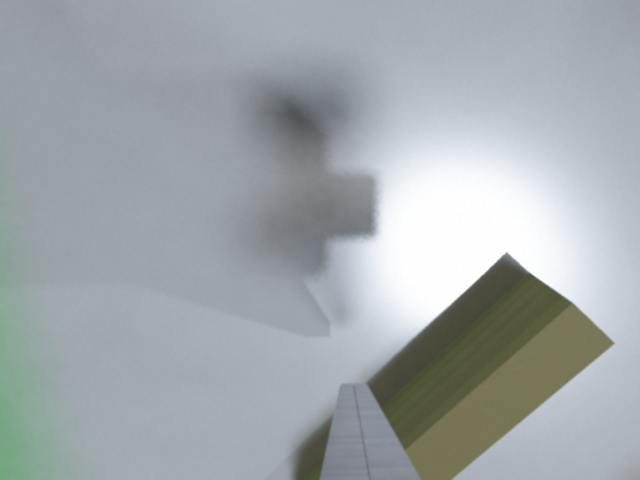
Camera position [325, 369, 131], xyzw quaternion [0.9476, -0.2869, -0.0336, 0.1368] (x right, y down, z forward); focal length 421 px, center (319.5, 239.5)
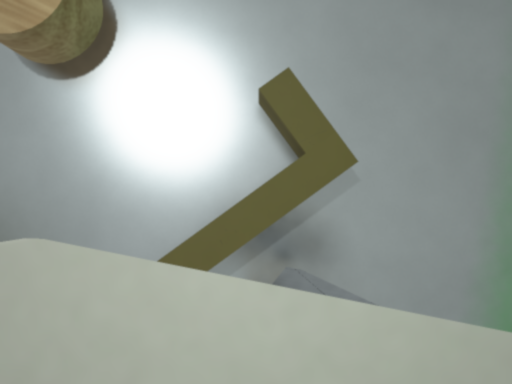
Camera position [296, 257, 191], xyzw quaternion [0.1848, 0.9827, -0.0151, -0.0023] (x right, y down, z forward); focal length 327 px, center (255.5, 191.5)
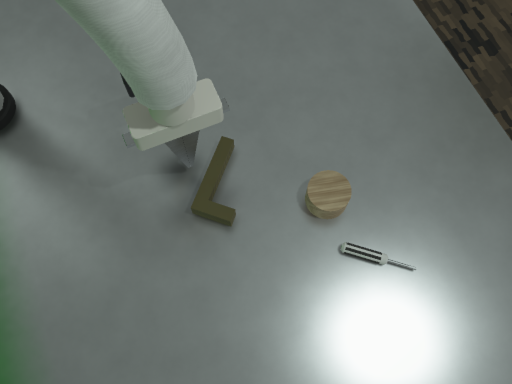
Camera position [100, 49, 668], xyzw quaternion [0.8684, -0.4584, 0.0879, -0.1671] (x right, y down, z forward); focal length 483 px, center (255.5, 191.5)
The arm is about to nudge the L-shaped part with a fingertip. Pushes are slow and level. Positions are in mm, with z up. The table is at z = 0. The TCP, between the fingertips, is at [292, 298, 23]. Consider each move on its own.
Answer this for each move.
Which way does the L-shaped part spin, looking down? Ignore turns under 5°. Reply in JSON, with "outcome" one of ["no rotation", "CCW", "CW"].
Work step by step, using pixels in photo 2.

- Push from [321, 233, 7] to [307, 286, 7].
Center of mass: [262, 190]
Path: [199, 177] to [256, 255]
Looking along the push, its line passes 24 mm right of the center of mass.
Pushing on the right turns it counterclockwise.
Answer: {"outcome": "CCW"}

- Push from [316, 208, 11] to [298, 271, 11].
Center of mass: [262, 190]
Path: [189, 133] to [261, 227]
Looking along the push, its line passes 13 mm right of the center of mass.
Pushing on the right turns it counterclockwise.
Answer: {"outcome": "CCW"}

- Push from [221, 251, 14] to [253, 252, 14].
Center of mass: [262, 190]
Path: [379, 141] to [325, 163]
The line of the push goes through the center of mass.
That leaves almost no lever to turn it.
Answer: {"outcome": "no rotation"}
